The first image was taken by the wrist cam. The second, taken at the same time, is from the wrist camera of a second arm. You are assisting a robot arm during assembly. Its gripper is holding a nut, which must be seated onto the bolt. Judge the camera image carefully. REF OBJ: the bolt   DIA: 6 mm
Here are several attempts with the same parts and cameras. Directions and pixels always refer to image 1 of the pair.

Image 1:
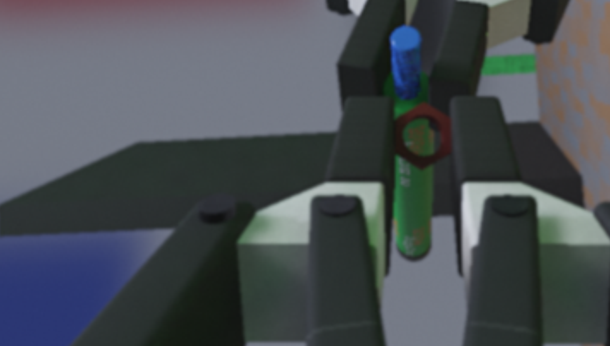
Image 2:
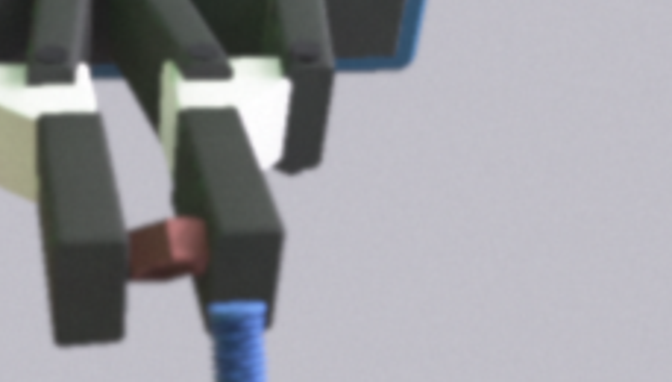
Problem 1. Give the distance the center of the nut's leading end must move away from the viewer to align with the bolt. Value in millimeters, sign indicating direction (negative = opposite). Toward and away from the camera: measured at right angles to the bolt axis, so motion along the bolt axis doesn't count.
23.4
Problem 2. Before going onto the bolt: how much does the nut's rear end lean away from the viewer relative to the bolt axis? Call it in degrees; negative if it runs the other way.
-19
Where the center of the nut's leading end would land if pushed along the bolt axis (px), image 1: (421, 145)

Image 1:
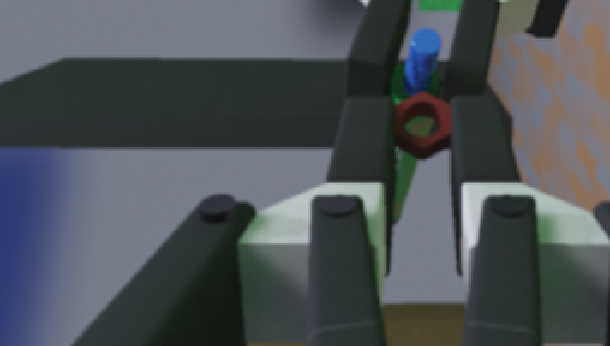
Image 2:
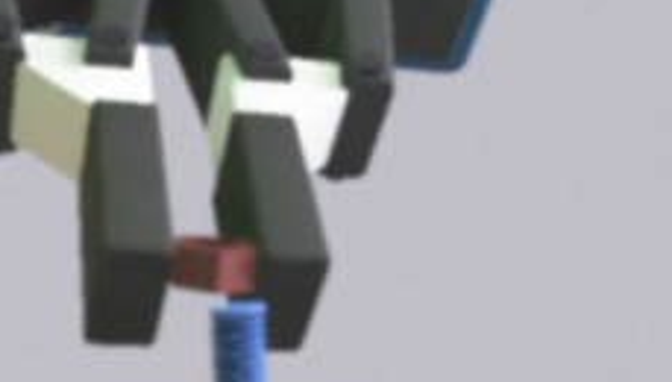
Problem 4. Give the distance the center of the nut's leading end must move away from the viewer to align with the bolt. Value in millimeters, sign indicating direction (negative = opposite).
18.9
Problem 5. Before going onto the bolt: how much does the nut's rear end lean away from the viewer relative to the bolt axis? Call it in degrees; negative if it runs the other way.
7
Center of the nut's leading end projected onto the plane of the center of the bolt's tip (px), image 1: (422, 136)

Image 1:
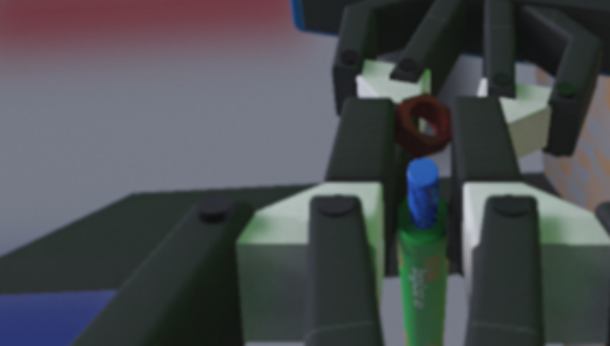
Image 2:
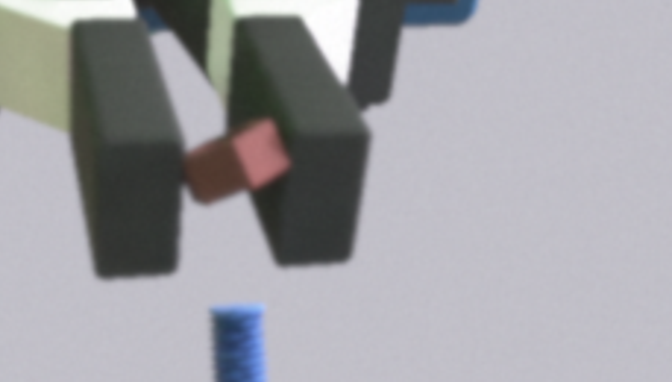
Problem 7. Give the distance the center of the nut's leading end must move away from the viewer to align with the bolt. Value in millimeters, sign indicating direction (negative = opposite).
-1.1
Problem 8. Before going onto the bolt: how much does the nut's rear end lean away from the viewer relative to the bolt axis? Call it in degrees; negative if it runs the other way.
5
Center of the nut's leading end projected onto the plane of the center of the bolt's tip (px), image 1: (417, 165)

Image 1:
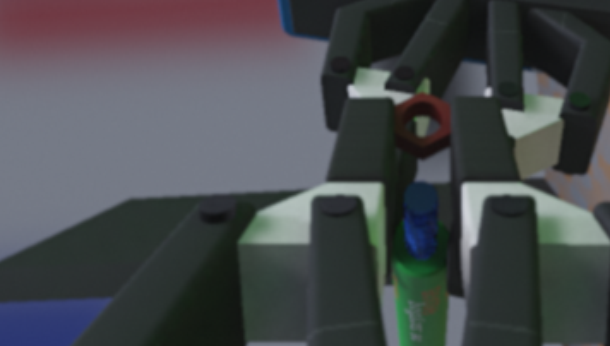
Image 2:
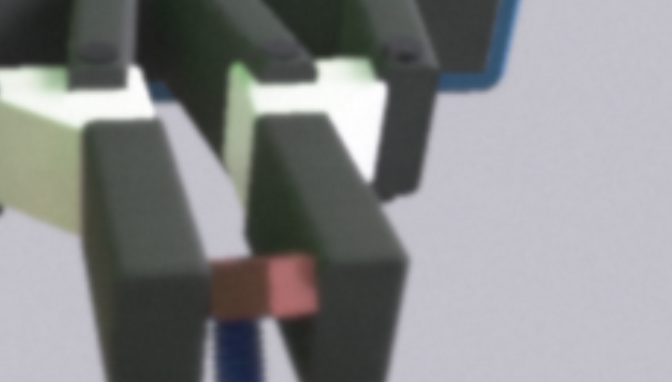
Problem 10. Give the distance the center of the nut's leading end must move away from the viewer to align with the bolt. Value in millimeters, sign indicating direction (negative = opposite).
-11.6
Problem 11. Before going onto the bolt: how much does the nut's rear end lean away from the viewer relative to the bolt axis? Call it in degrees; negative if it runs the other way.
1
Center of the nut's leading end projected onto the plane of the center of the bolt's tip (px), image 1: (422, 134)

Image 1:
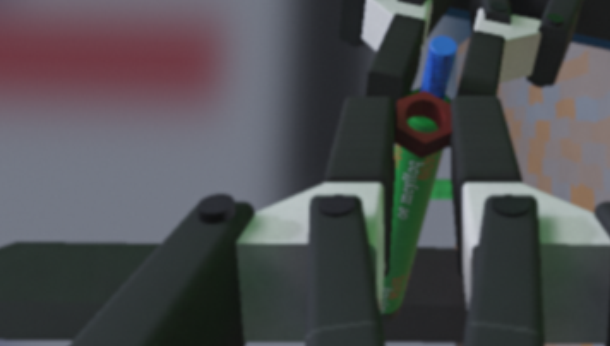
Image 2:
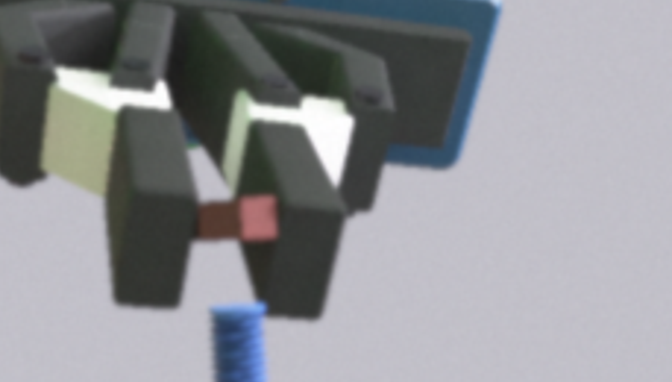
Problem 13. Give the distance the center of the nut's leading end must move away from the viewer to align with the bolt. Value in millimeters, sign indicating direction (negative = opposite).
28.3
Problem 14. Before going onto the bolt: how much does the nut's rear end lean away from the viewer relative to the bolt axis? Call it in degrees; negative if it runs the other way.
-2
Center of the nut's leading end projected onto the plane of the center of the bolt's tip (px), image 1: (416, 152)
